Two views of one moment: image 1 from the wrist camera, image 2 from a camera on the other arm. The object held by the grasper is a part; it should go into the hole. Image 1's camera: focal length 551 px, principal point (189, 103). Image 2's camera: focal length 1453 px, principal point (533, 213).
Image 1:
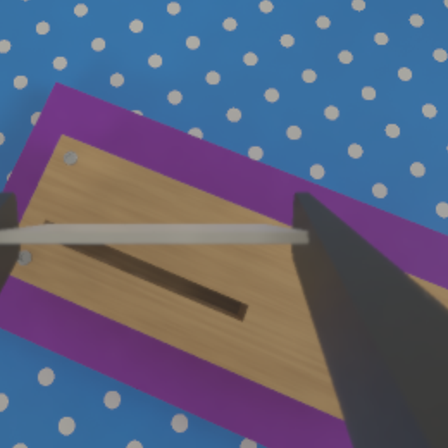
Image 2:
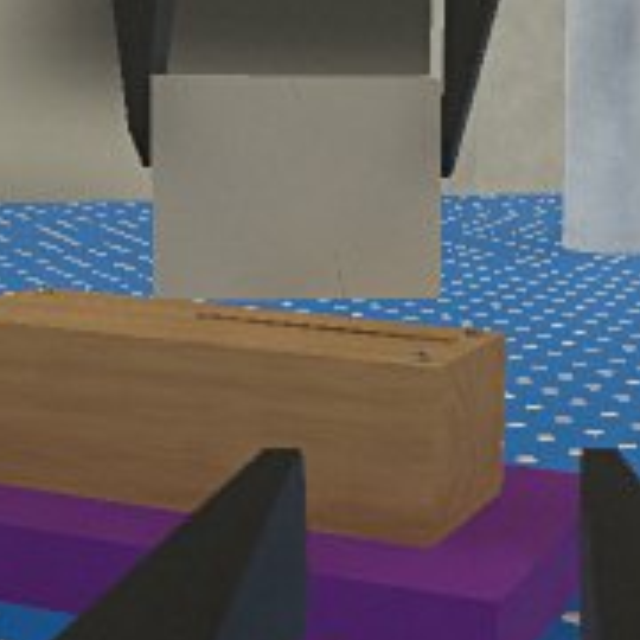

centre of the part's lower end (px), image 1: (157, 228)
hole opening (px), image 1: (141, 269)
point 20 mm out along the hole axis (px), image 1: (134, 271)
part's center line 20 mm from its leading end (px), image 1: (155, 231)
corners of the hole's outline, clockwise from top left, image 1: (45, 219), (248, 305), (242, 322), (38, 235)
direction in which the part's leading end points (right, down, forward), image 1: [-0.03, 0.19, 0.98]
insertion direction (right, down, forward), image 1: [0.00, 0.27, 0.96]
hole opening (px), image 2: (323, 328)
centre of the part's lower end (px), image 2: (297, 299)
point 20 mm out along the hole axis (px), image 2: (325, 234)
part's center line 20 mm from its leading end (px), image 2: (297, 201)
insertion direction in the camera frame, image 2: [-0.04, 0.99, 0.10]
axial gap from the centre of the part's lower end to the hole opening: 7.9 mm
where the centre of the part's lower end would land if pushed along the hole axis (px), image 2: (297, 336)
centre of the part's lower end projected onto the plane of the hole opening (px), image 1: (159, 229)
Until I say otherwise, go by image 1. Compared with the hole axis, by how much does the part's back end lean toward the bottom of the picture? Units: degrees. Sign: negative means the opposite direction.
4.9
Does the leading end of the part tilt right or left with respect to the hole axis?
left
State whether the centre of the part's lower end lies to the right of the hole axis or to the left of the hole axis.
right
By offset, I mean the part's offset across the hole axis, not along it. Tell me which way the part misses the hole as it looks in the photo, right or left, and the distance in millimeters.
Right, 4.5 millimeters
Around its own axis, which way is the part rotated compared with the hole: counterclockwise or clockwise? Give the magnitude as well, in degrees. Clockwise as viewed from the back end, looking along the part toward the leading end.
counterclockwise, 21.9 degrees
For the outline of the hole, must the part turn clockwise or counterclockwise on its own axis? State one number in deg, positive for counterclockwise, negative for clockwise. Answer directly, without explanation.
-21.9
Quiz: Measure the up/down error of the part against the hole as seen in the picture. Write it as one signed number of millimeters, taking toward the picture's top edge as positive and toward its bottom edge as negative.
+10.5 mm
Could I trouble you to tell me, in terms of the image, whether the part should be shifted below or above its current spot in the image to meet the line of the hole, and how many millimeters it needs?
Below, 10.5 mm
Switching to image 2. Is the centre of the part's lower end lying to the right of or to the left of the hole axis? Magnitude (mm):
left, 5.4 mm
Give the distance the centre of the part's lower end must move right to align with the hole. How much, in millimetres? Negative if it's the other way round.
5.4
